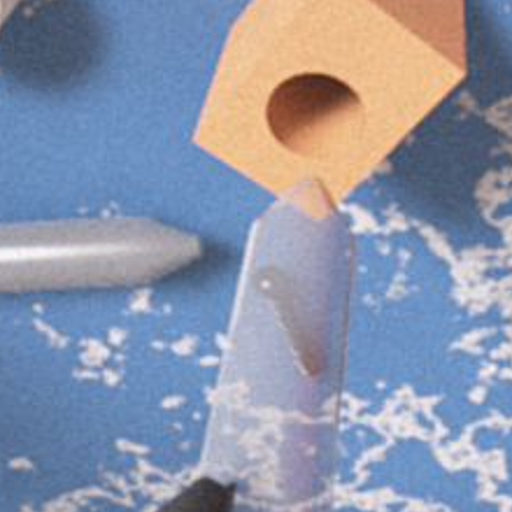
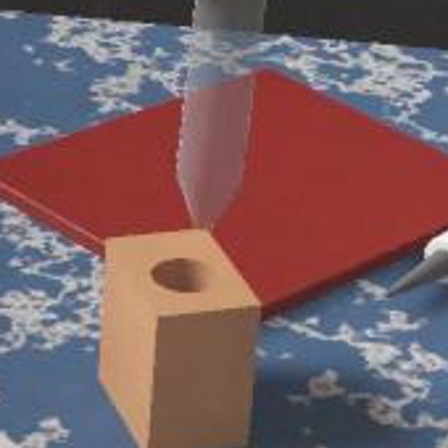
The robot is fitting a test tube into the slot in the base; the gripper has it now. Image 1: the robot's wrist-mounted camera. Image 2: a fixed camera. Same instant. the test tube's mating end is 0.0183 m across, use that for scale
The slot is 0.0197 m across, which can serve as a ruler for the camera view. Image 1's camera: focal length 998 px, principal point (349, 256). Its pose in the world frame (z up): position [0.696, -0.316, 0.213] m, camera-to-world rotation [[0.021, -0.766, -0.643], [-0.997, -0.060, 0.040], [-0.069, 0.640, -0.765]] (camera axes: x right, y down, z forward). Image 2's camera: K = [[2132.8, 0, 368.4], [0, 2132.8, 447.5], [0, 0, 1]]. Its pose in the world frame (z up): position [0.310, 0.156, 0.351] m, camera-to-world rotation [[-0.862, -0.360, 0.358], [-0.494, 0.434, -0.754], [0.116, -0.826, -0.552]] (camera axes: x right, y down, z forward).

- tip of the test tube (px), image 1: (312, 185)
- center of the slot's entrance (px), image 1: (315, 116)
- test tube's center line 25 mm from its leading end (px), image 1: (297, 278)
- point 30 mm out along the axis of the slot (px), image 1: (299, 210)
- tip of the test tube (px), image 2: (202, 227)
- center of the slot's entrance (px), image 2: (184, 275)
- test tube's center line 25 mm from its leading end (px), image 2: (212, 148)
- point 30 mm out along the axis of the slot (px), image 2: (192, 181)
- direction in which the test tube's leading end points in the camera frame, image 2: [-0.15, 0.81, 0.56]
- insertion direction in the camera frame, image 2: [-0.12, 0.83, 0.55]
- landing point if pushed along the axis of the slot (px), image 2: (198, 279)
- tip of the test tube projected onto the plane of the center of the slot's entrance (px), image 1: (320, 135)

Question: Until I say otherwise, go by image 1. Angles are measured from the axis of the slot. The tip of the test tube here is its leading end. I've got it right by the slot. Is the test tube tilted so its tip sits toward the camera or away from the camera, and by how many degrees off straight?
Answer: Tip toward the camera, 2°

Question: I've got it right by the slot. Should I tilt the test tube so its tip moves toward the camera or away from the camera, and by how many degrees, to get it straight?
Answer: Tip away from the camera, 2°

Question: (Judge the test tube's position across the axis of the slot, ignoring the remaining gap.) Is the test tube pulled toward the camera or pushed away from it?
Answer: pushed
